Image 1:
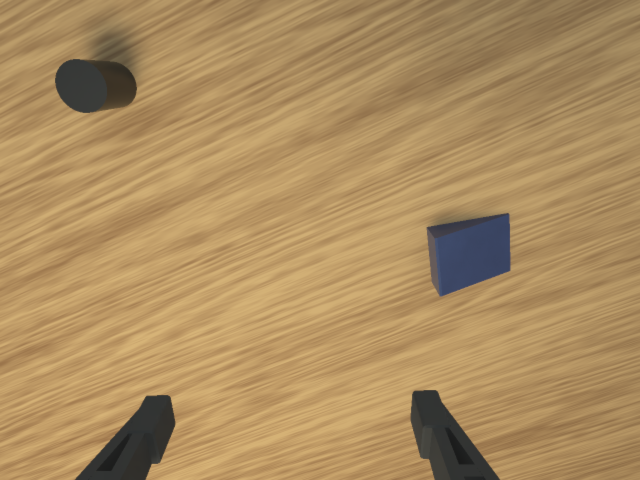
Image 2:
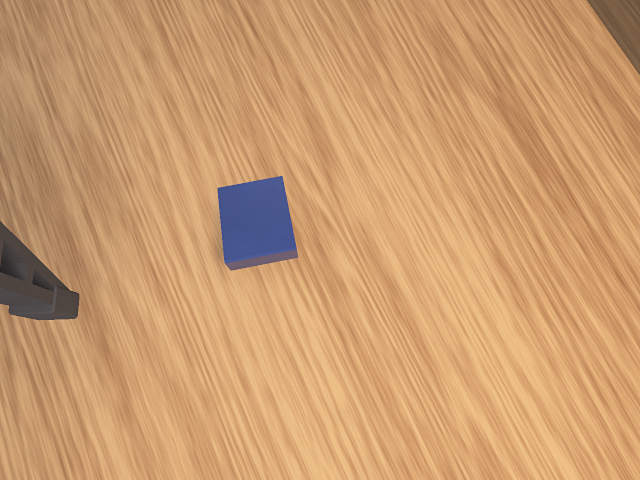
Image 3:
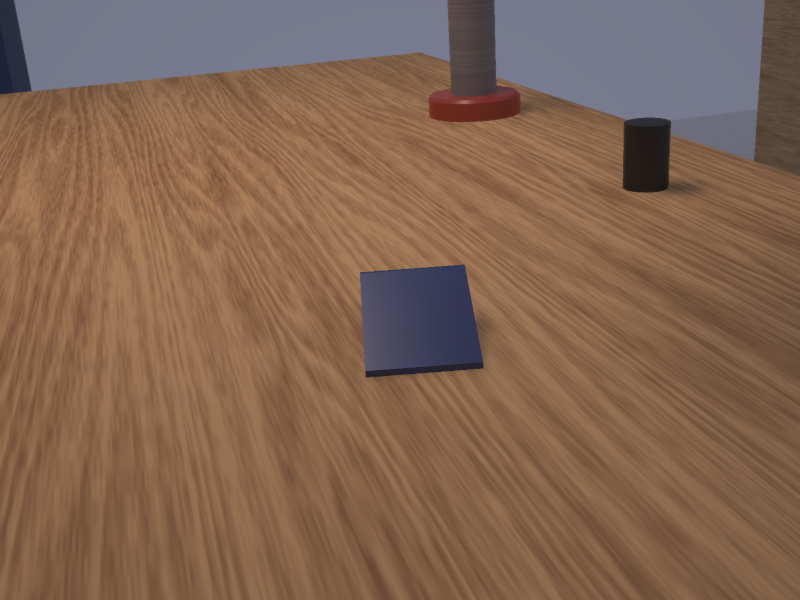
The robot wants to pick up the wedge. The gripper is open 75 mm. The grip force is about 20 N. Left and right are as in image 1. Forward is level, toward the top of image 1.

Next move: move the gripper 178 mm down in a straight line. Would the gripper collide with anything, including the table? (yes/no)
no
